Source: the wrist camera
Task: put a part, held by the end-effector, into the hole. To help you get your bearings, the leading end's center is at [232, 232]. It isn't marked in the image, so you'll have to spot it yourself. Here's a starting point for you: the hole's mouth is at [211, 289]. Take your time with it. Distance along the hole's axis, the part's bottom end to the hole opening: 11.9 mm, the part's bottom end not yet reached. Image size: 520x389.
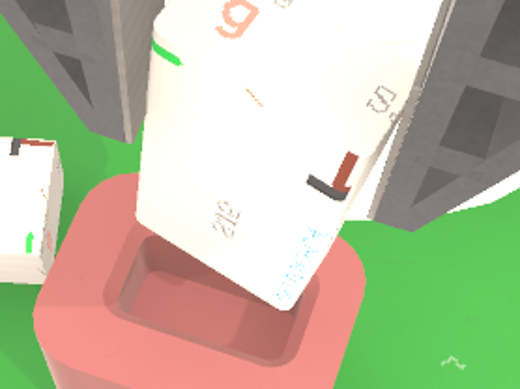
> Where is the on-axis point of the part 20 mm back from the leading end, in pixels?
[260, 143]

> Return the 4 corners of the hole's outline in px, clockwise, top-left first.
[146, 224], [310, 277], [280, 358], [111, 302]

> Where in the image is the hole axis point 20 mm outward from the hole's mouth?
[216, 213]

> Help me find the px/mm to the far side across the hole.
6.0

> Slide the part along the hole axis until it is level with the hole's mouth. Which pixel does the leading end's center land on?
[228, 275]

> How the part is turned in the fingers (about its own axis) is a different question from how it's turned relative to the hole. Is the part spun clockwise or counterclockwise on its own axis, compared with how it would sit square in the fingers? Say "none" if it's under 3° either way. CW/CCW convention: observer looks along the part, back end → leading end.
clockwise

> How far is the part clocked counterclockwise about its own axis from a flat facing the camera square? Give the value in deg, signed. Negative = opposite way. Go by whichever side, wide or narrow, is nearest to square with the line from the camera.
-16

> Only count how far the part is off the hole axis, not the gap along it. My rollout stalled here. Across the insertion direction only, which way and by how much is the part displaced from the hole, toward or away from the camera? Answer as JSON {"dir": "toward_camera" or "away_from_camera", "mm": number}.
{"dir": "away_from_camera", "mm": 3}

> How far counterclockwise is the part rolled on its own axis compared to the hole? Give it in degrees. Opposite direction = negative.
-12

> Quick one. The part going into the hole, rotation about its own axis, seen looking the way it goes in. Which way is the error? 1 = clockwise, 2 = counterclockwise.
1

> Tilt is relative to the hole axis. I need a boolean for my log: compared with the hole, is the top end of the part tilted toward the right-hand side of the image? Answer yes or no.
yes

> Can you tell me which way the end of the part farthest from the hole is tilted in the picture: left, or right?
Right

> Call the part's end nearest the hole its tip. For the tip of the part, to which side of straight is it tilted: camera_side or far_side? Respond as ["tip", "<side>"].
["tip", "far_side"]

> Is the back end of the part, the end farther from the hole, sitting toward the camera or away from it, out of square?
Toward the camera

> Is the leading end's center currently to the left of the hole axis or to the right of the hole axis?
right

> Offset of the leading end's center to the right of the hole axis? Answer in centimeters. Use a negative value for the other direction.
0.2
